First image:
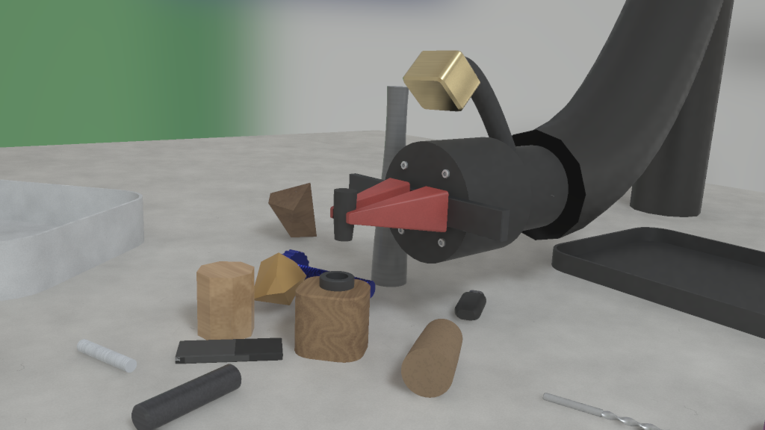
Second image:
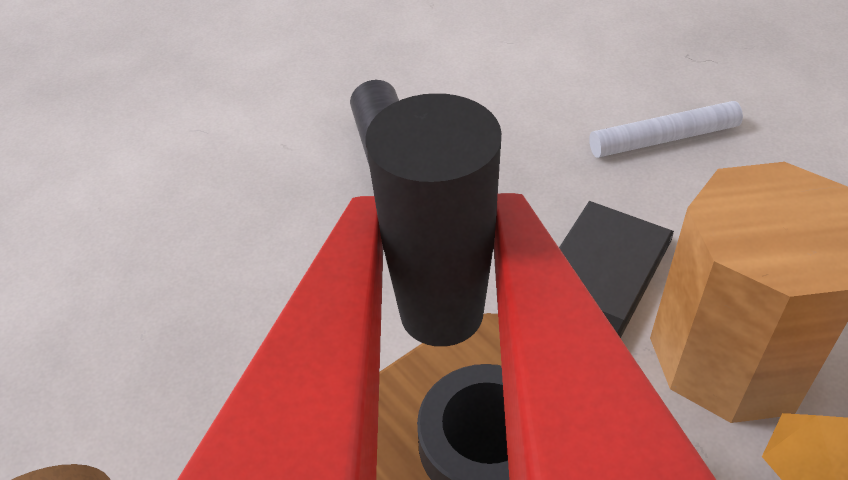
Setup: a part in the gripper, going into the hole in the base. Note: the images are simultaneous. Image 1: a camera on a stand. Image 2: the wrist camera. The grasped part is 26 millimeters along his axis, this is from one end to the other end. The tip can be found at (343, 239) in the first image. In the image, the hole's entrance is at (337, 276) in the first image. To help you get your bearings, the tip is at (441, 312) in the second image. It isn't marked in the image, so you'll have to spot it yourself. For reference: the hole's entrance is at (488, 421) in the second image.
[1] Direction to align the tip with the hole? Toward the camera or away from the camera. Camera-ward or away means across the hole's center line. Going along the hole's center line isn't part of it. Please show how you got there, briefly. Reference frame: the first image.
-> The first image: tip at (343, 239), hole at (337, 276)
The second image: tip at (441, 312), hole at (488, 421)
Let g be the gap along the axis, d the offset away from the first image's camera, and s the offset to the right in the first image
s ≈ 2.7 mm
In the first image it looks 19.5 mm out along the axis: 0.95 g + 0.31 d = 19.5
In the second image it looks -5.9 mm across the axis (right is positive): 0.85 d - 0.53 s = -5.9
Solving: g = 22.2 mm, d = -5.3 mm
Final answer: Away
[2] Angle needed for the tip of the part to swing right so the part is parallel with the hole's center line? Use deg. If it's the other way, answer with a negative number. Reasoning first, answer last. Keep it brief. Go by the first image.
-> Tip at (343, 239)
20 mm back along its center line: (345, 202)
If it were straight, that would be at (344, 202)
The difference has a component of 0.7 px right
At about 1.92 px/mm, that's 0.7 / 1.92 = 0.4 mm
Its top leans asin(0.4 / 20) = 1° that way, so its tip points left
Final answer: 1
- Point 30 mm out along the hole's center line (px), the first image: (338, 222)
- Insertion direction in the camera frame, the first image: [-0.05, 0.97, 0.23]
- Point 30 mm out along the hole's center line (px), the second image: (495, 274)
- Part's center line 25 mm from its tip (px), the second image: (433, 145)
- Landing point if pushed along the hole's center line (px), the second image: (444, 415)
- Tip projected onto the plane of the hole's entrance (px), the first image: (342, 279)
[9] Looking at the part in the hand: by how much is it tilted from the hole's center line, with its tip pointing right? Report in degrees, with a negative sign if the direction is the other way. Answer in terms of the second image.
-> 1
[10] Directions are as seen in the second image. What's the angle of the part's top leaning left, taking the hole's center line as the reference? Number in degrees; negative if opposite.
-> 1
